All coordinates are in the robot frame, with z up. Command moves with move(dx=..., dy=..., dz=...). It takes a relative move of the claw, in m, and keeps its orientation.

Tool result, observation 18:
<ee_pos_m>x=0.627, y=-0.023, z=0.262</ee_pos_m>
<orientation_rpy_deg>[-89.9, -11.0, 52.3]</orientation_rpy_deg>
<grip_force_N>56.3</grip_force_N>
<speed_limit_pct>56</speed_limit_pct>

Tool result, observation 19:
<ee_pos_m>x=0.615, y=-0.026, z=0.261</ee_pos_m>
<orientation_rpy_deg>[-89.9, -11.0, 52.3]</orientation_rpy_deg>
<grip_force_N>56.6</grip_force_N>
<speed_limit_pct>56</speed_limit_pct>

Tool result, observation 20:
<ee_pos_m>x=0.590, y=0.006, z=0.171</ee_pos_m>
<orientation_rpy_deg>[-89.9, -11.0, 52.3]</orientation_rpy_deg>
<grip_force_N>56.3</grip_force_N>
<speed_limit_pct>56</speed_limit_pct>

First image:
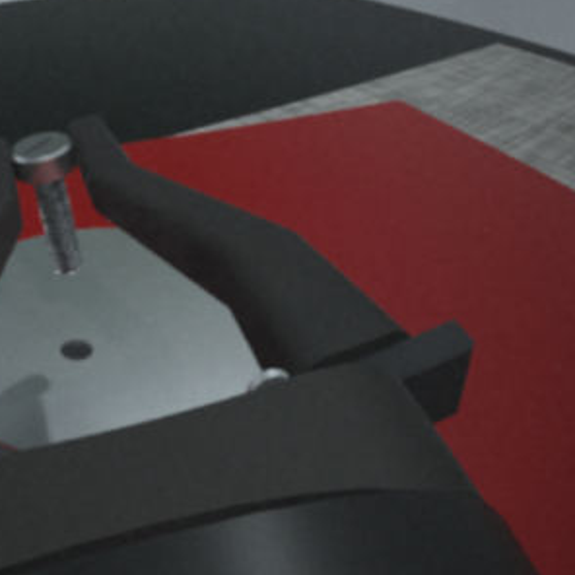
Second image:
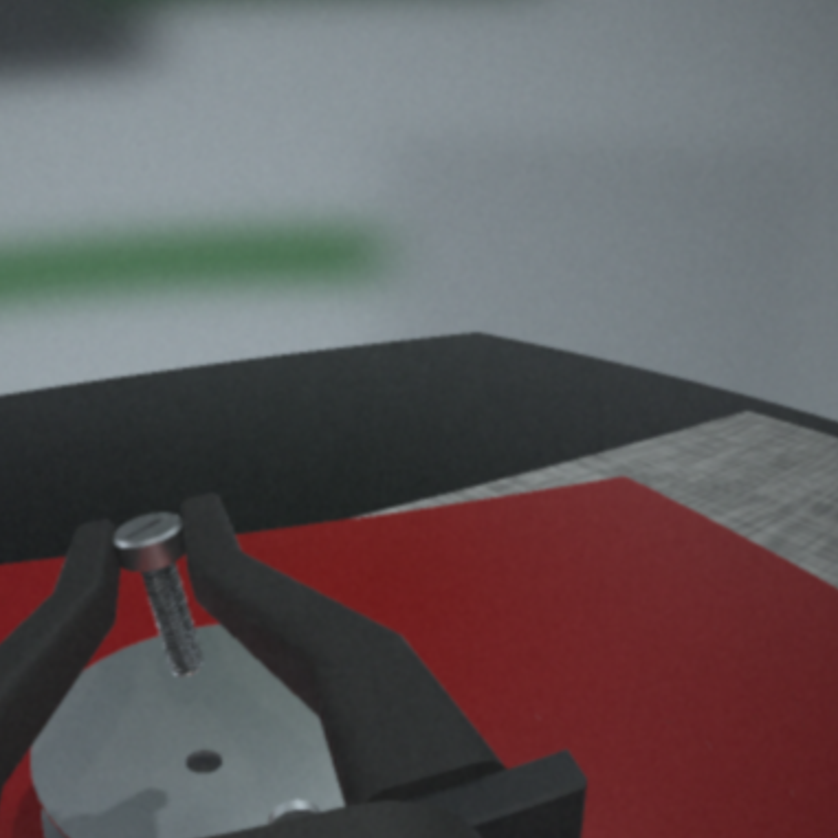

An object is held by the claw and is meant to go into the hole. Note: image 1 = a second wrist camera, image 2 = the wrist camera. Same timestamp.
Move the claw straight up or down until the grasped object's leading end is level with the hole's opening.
move(dx=0.000, dy=0.000, dz=-0.029)
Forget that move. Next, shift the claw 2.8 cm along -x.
move(dx=-0.028, dy=0.000, dz=0.000)
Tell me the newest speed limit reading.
56%
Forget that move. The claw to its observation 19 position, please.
move(dx=0.025, dy=-0.032, dz=0.090)
